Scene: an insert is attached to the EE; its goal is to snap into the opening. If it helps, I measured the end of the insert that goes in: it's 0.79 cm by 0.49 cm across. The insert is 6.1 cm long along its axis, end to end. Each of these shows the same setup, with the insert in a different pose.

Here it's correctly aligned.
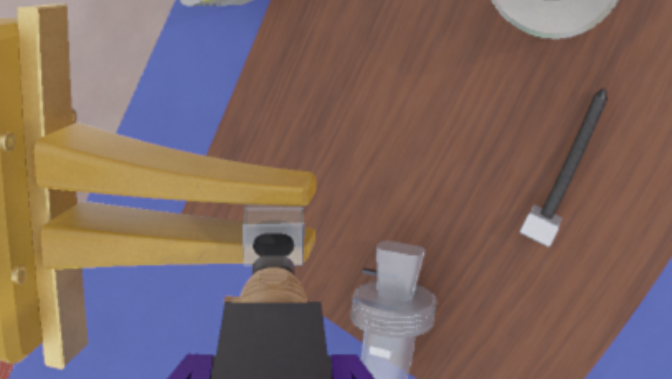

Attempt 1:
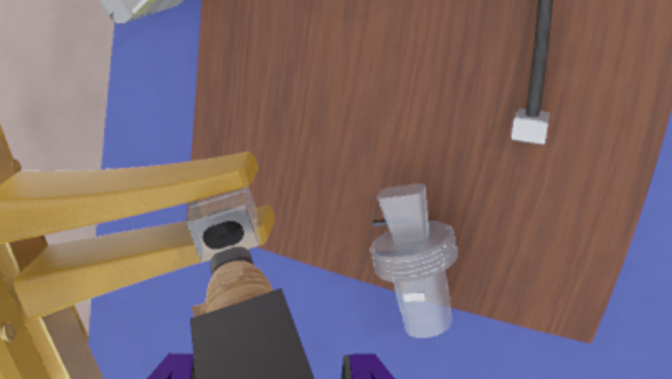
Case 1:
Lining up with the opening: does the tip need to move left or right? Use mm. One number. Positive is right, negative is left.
-1

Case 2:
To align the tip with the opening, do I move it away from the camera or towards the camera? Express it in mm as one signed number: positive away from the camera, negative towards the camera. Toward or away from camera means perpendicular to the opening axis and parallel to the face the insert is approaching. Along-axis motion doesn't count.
-1
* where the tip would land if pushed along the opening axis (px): (230, 240)

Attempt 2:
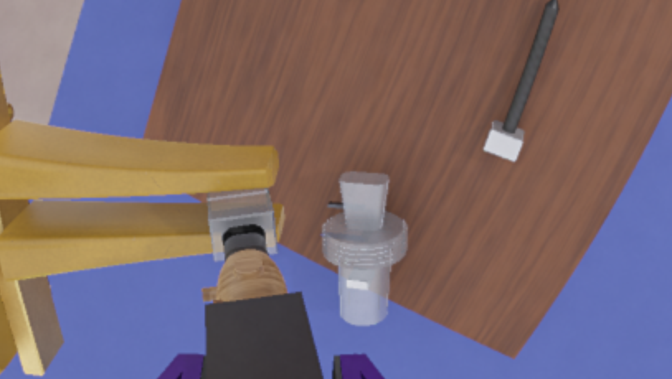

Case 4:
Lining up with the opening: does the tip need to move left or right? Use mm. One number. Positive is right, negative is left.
0

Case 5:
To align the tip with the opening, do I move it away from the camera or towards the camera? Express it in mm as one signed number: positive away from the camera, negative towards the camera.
0
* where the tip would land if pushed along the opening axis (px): (243, 238)

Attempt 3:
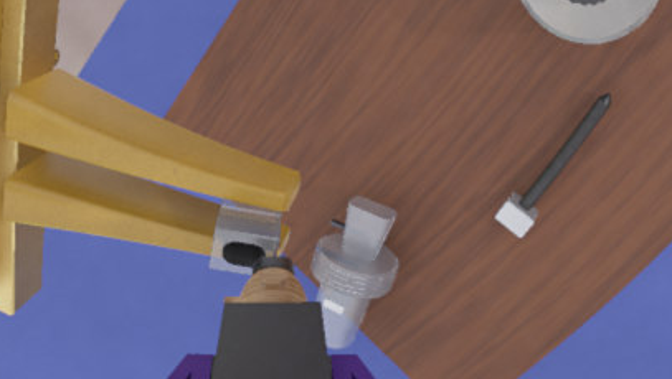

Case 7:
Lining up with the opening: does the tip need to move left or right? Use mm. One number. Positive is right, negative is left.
-6

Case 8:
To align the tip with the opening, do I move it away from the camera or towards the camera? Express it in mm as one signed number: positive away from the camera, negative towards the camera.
-1
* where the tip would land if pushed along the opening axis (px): (273, 259)

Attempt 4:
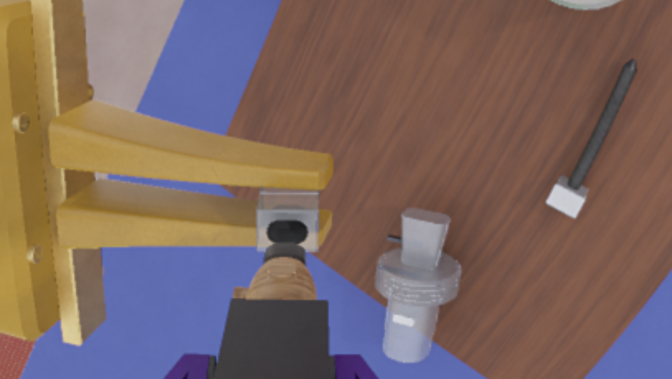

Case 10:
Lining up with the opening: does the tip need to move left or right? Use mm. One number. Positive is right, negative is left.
0

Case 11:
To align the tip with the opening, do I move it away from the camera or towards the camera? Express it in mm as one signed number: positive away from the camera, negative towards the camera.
0
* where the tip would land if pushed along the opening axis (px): (287, 232)

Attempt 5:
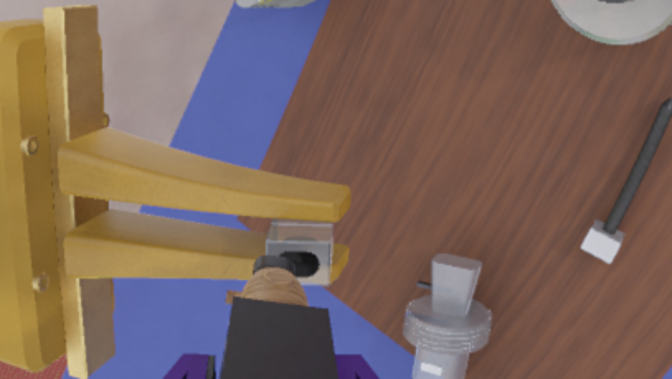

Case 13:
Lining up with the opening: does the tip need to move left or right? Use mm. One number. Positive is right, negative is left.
4

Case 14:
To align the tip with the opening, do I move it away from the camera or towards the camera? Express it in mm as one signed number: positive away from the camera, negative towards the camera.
-1
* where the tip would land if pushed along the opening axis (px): (275, 263)

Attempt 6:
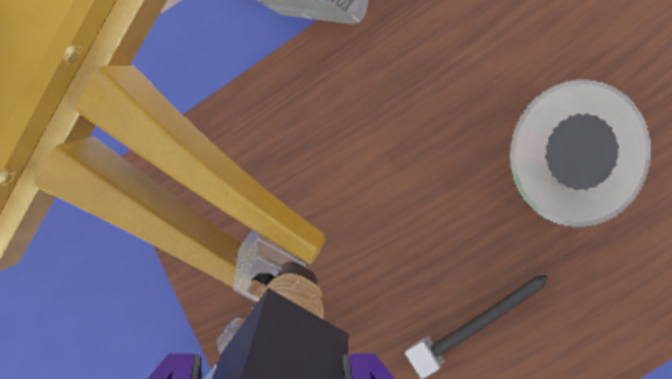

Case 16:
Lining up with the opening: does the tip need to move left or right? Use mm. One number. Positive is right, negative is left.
-5

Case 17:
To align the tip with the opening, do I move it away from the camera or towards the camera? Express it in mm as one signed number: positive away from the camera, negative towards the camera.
7
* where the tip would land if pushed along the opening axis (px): (296, 256)

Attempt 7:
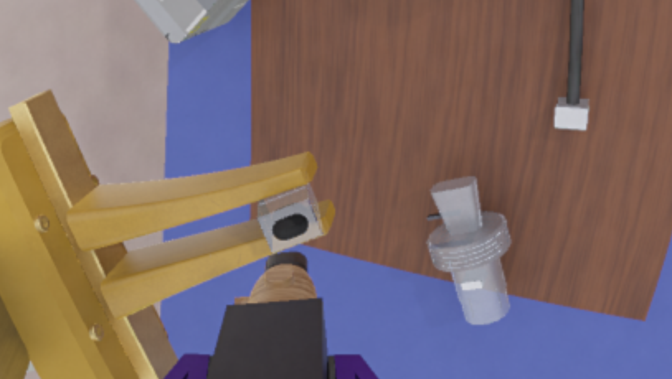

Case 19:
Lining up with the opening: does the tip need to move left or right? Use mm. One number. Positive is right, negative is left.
1

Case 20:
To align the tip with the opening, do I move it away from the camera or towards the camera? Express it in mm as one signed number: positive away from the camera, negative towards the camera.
3
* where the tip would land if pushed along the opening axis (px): (285, 216)
